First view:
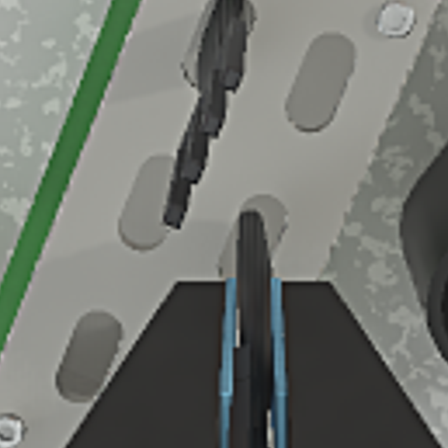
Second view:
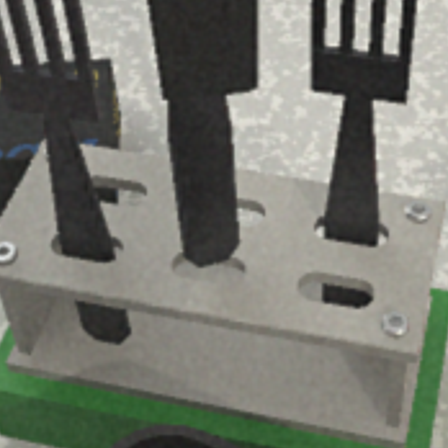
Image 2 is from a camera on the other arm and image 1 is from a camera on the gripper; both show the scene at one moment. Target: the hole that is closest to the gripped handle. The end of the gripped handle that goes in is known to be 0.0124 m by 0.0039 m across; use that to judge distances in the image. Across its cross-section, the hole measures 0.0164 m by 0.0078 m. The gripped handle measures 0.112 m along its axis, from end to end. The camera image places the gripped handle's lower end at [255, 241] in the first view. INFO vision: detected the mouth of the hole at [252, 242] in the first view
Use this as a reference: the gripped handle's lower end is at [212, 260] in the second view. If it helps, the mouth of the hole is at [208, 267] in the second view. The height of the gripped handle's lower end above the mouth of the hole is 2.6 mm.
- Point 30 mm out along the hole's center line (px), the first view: [252, 301]
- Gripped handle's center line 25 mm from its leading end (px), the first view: [255, 289]

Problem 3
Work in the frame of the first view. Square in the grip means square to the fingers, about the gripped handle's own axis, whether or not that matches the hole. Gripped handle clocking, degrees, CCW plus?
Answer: +10°
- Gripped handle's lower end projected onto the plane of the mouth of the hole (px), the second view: [213, 268]
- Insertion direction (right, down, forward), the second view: [0.03, 0.65, 0.76]
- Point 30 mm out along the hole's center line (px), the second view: [198, 168]

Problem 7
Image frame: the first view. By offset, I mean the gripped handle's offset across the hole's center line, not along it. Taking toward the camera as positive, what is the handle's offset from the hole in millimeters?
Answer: 1 mm

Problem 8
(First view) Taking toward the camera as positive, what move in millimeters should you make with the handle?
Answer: -1 mm
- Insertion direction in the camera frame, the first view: [0.00, -0.22, 0.98]

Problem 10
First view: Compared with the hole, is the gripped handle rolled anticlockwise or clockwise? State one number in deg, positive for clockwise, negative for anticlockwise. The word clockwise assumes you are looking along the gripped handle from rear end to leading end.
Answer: -33

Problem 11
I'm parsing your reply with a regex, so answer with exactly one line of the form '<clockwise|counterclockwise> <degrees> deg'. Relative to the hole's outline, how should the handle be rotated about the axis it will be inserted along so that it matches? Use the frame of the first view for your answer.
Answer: clockwise 33 deg
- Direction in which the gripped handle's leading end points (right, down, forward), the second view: [0.03, 0.65, 0.76]
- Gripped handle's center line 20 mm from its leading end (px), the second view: [206, 195]
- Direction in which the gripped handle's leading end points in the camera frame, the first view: [0.00, -0.22, 0.98]
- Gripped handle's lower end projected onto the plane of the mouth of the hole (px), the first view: [255, 236]
